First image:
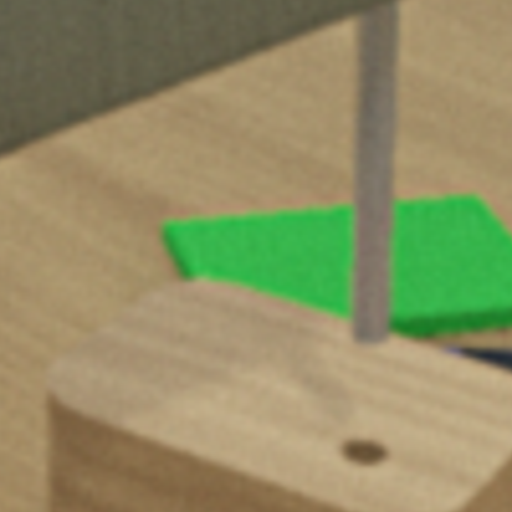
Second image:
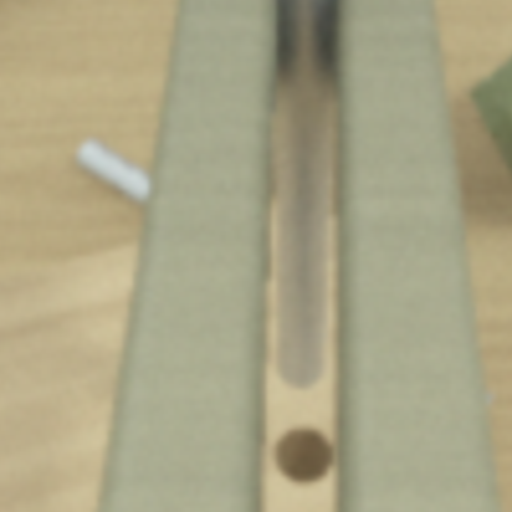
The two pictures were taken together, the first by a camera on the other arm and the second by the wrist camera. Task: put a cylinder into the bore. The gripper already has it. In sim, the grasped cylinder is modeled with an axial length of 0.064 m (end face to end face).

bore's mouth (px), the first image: [363, 452]
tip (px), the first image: [370, 337]
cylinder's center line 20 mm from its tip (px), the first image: [374, 156]
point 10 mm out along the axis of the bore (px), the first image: [372, 373]
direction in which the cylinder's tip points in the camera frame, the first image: [0.03, 0.78, 0.63]
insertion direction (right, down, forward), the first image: [-0.04, 0.75, 0.66]
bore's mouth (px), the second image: [303, 455]
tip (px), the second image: [301, 366]
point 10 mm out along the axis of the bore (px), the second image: [313, 395]
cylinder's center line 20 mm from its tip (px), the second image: [303, 232]
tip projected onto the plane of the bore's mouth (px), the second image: [288, 449]
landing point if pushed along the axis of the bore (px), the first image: [358, 445]

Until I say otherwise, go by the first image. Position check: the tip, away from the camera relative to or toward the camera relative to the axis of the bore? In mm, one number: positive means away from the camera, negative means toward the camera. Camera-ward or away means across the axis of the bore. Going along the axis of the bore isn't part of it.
1

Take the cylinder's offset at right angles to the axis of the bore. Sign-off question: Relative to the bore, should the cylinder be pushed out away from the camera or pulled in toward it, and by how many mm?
In toward the camera, 1 mm

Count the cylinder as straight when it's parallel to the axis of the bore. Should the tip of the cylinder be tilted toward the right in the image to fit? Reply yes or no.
no

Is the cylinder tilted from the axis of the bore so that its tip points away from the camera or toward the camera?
toward

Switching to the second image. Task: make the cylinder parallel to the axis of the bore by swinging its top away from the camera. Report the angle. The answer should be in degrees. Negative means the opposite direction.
2
